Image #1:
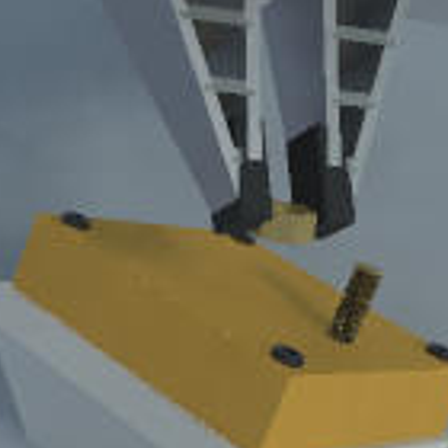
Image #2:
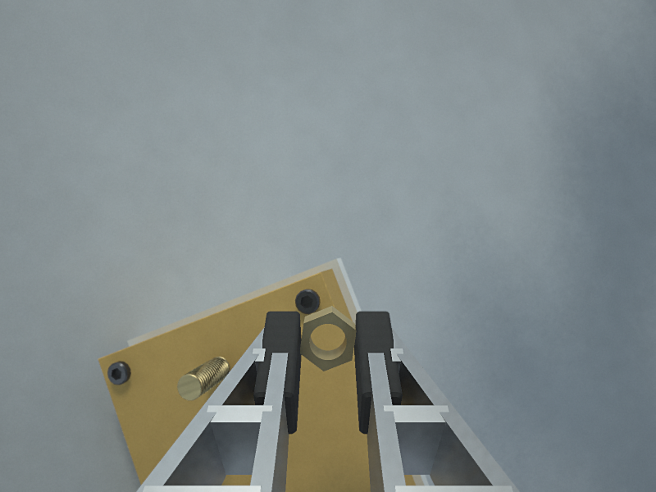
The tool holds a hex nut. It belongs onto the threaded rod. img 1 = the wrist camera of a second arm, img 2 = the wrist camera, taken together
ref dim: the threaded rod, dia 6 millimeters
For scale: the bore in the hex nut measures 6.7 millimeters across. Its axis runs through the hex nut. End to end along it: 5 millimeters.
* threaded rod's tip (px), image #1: (369, 267)
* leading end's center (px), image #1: (280, 236)
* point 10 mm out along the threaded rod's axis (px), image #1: (390, 220)
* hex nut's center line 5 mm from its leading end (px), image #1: (285, 208)
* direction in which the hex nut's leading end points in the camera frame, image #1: [-0.17, 0.96, 0.21]
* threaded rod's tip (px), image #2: (189, 387)
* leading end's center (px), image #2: (327, 333)
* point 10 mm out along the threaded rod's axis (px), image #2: (163, 404)
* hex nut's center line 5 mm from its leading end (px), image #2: (327, 341)
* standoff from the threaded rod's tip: 5.0 mm
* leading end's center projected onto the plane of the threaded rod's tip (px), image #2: (332, 328)
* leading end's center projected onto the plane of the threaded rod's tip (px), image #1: (269, 263)

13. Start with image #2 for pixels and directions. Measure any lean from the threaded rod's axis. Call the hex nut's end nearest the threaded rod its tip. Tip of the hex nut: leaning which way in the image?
Left

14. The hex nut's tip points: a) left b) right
a

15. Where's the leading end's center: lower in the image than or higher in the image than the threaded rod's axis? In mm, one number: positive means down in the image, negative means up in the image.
-13.9
